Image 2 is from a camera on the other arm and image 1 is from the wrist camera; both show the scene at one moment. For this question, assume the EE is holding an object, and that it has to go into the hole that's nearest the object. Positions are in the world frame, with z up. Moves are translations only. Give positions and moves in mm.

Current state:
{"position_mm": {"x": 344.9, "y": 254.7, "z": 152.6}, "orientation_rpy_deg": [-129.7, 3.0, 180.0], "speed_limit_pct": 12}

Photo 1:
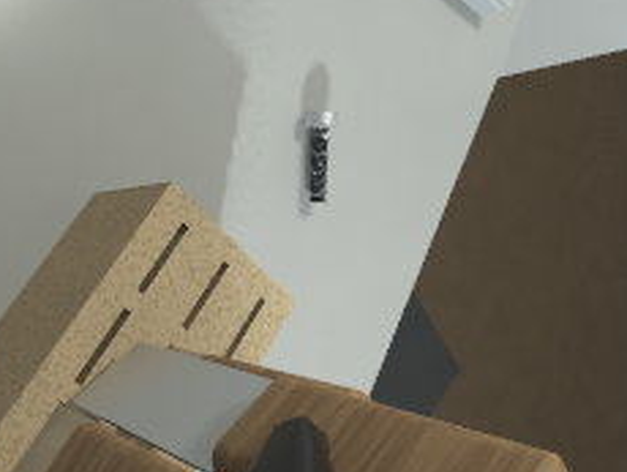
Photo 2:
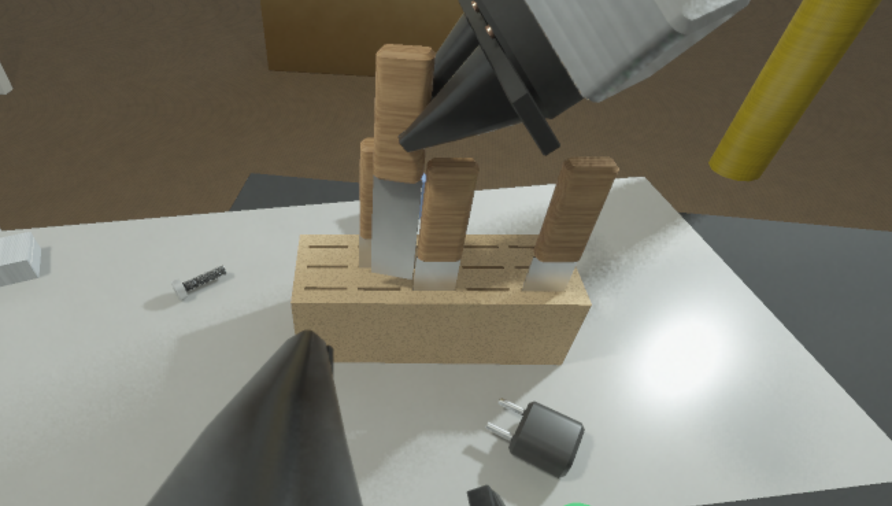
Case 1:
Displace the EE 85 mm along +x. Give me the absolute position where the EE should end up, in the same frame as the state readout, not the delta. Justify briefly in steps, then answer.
Now at {"x": 344.9, "y": 254.7, "z": 152.6}
Move by {"x": 85.0, "y": 0.0, "z": 0.0}
x: 344.9 + 85.0 = 429.9
y: 254.7 + 0.0 = 254.7
z: 152.6 + 0.0 = 152.6
Final answer: {"x": 429.9, "y": 254.7, "z": 152.6}
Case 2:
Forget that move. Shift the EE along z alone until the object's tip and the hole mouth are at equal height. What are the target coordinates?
{"x": 344.9, "y": 254.7, "z": 142.0}
